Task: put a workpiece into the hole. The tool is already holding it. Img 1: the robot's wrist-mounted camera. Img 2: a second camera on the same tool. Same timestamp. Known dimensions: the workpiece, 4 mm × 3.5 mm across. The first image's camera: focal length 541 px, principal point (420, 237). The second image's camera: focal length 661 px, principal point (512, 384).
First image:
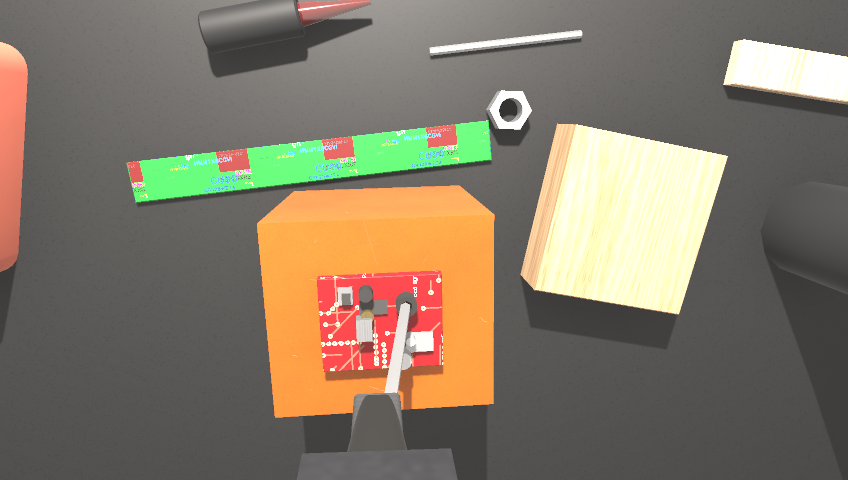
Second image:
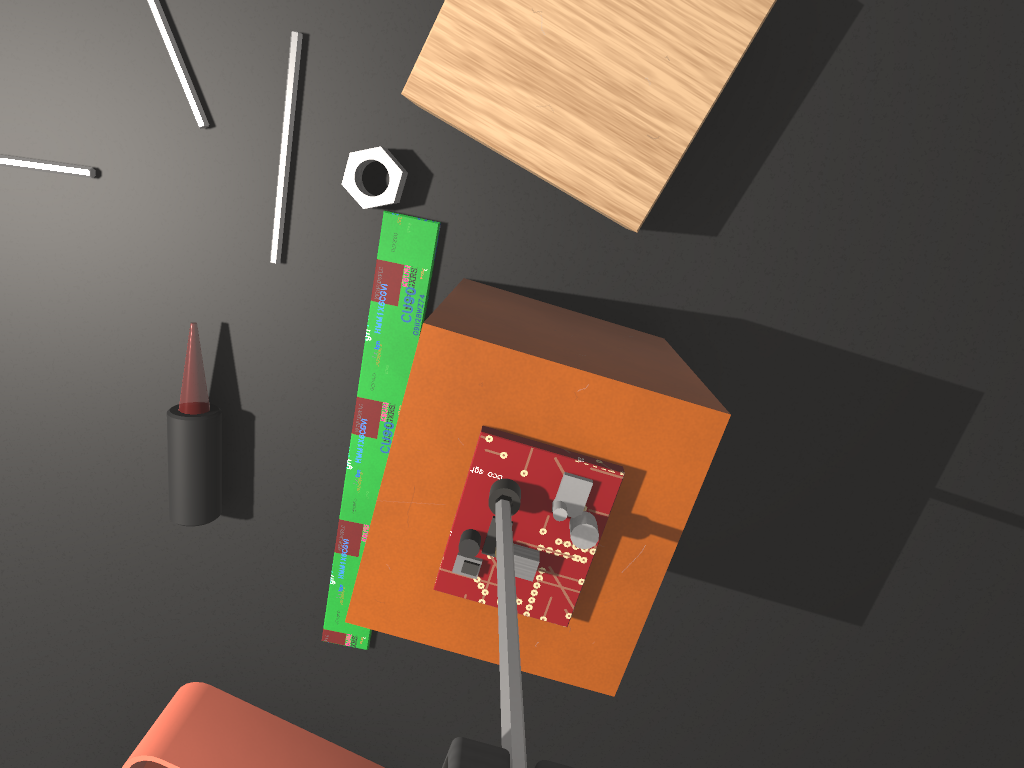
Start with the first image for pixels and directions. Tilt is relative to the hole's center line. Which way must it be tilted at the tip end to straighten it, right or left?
left
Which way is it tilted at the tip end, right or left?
right
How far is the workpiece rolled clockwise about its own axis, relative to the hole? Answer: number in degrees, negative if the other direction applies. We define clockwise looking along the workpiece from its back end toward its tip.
+2
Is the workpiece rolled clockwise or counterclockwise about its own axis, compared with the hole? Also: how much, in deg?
clockwise, 2°
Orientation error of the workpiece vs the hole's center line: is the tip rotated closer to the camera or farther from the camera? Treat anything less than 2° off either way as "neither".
closer
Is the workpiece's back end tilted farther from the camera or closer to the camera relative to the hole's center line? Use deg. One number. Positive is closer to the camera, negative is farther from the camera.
-6
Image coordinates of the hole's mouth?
(406, 306)
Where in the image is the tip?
(405, 306)
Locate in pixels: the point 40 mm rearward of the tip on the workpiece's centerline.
(395, 367)
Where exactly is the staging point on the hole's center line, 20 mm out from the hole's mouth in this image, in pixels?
(409, 327)
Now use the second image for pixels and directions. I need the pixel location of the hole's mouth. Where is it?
(504, 503)
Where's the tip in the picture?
(503, 505)
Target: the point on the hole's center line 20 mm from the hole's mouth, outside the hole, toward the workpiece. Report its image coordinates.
(499, 544)
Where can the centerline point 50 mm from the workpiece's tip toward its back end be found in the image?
(510, 671)
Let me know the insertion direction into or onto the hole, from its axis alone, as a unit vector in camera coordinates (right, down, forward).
[0.04, -0.27, 0.96]
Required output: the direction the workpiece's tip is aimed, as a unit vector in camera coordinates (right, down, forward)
[-0.04, -0.42, 0.91]
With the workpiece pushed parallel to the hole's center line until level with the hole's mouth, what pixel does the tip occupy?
(503, 504)
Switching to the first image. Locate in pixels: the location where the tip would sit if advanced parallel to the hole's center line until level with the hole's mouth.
(405, 306)
